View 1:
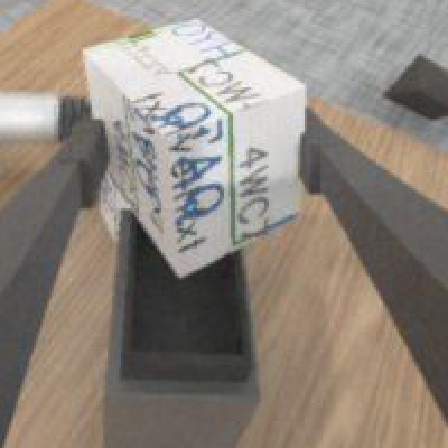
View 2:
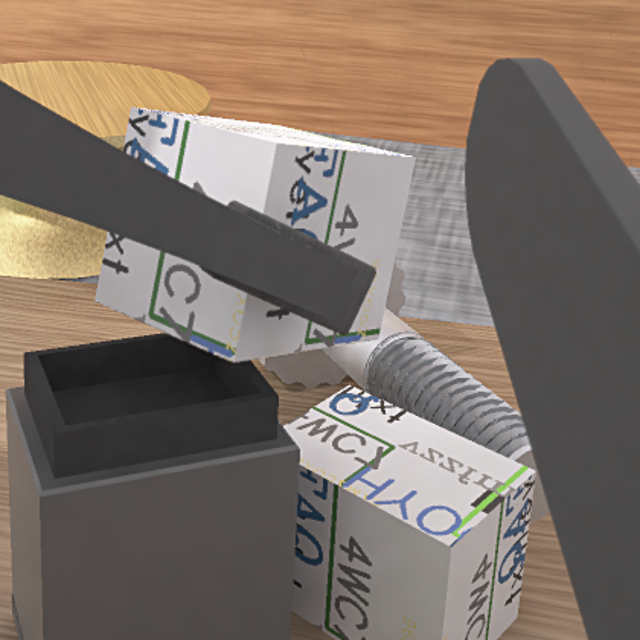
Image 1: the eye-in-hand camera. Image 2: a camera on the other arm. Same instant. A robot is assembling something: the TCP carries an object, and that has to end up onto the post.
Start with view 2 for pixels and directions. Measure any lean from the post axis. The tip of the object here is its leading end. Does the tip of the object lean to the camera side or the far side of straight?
It leans to the camera side, by 13°.

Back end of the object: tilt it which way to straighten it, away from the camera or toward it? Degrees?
Toward the camera, 13°

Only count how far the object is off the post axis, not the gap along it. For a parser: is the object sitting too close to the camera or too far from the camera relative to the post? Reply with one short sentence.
It is too far from the camera.

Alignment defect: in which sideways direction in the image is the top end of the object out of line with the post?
Right

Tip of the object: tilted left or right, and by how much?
Left by 10°

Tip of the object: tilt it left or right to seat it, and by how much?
Right by 10°

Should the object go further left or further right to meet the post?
left
